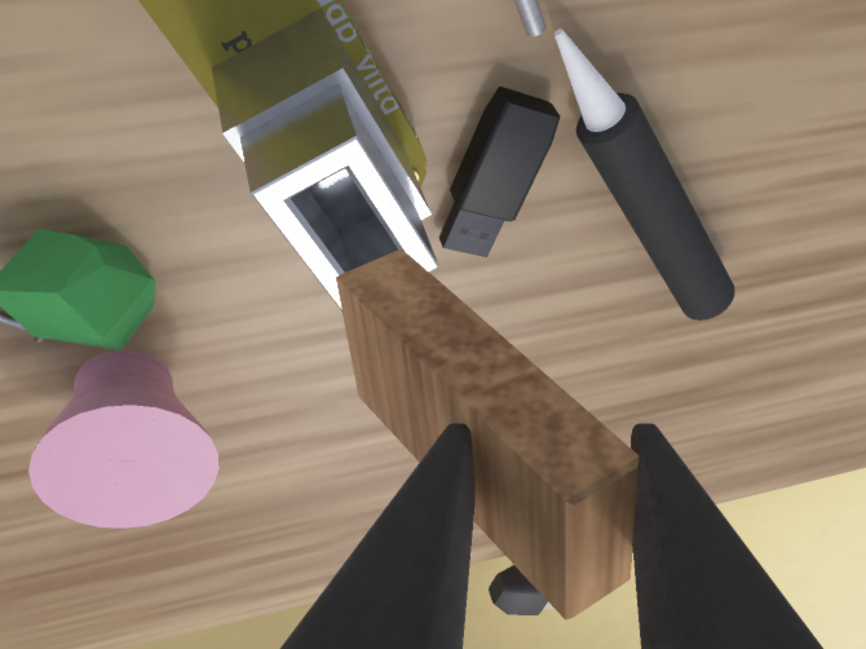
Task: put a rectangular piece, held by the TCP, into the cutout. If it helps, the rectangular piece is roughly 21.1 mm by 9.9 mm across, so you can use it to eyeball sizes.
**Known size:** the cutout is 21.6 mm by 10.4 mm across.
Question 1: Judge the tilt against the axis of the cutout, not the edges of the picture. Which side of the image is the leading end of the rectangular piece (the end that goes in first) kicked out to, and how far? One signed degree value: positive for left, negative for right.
20°

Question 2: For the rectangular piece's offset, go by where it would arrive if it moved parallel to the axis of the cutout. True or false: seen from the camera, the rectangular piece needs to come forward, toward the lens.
False

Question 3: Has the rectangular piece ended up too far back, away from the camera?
No

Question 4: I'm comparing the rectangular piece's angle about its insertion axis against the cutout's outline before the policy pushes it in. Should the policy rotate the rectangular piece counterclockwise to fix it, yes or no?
Yes.

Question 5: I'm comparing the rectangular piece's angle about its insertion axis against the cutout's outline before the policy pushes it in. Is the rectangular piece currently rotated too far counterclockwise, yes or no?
No.
